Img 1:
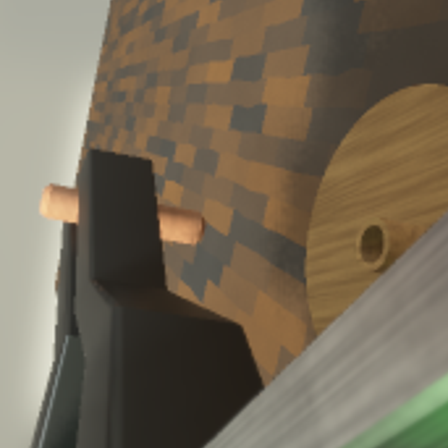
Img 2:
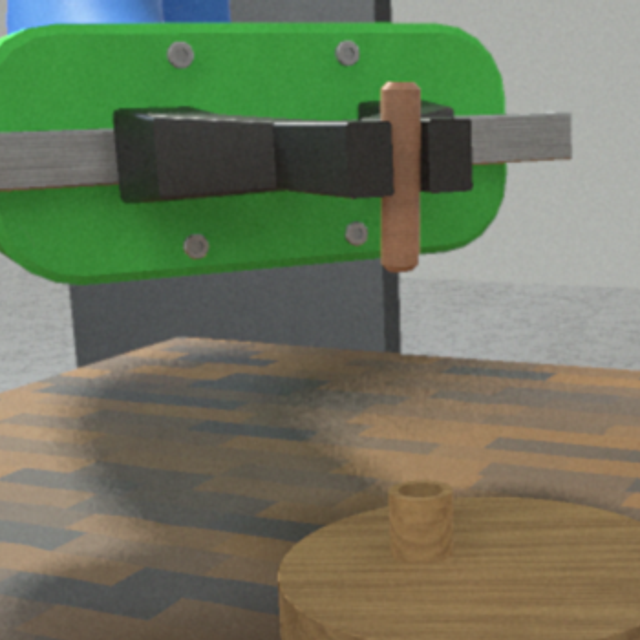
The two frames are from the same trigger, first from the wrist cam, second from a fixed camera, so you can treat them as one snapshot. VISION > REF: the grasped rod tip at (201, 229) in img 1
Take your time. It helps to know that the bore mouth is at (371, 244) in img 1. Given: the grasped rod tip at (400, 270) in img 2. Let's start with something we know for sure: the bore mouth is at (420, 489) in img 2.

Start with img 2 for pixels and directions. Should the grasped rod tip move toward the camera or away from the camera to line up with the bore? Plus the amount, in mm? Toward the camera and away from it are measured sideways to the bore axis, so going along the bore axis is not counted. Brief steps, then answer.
Img 2: tip at (400, 270), bore at (420, 489)
Img 1: tip at (201, 229), bore at (371, 244)
Let g be the gap along the axis, d the offset away from img 2's camera, and s the offset to the right in img 2
s ≈ -2.4 mm
In img 2 it looks 35.2 mm out along the axis: 0.95 g + 0.31 d = 35.2
In img 1 it looks 2.7 mm across the axis (down is positive): 0.95 d + 0.31 s = 2.7
Solving: g = 35.9 mm, d = 3.6 mm
Answer: Toward, 3.6 mm
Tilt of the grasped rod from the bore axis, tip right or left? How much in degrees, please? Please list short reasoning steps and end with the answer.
Tip at (400, 270)
20 mm back along its center line: (400, 142)
If it were straight, that would be at (396, 142)
The difference has a component of 4.1 px right
At about 6.42 px/mm, that's 4.1 / 6.42 = 0.6 mm
Its back end leans asin(0.6 / 20) = 2° that way, so its tip points left
Answer: Left, 2°
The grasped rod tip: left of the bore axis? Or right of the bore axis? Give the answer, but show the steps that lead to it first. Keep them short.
Tip at (400, 270), bore at (420, 489)
Gap along the axis ≈ 35.8 mm
Pushed straight in, it lands at (406, 483)
Its miss has a component of 14.2 px left
Scale that way ≈ 6.02 px/mm
Offset = 14.2 / 6.02 = 2.4 mm
Answer: Left
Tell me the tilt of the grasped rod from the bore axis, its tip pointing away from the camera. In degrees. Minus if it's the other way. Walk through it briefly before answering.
If it were straight, the grasped rod would be seen about 82° from end-on
It's seen about 81° from end-on
Its back end leans 82 - 81 = 1° toward the camera, so its tip points away from the camera
Answer: 1
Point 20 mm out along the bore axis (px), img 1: (276, 227)
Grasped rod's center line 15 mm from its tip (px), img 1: (120, 214)
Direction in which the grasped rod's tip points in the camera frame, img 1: [0.97, 0.19, 0.13]
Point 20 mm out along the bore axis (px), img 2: (417, 371)
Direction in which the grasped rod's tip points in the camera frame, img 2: [-0.02, 0.96, 0.28]
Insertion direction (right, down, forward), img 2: [0.02, 0.97, 0.26]
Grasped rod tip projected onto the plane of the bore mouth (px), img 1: (380, 260)
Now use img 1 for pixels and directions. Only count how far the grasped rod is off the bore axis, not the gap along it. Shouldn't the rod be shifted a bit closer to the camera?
No
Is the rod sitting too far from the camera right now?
No
